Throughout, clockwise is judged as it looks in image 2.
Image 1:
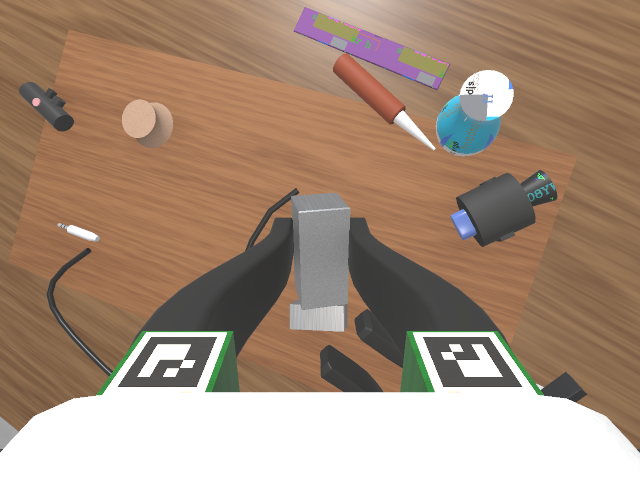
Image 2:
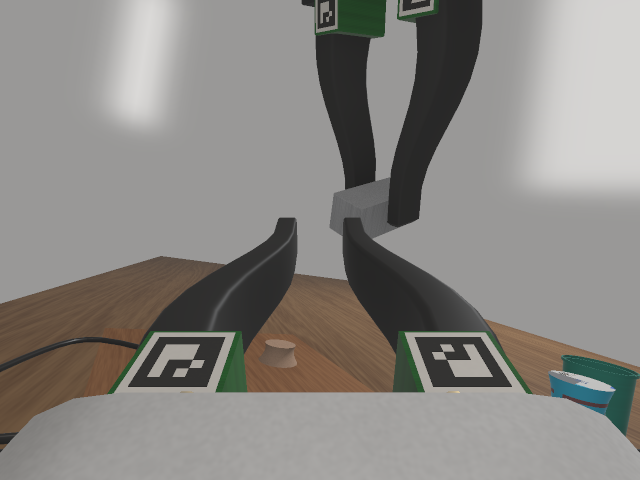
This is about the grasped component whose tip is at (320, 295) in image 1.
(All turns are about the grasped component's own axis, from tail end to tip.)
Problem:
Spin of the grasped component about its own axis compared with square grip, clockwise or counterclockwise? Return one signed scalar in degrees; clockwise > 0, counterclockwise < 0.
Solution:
+12.0

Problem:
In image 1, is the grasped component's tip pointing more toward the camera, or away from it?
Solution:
away
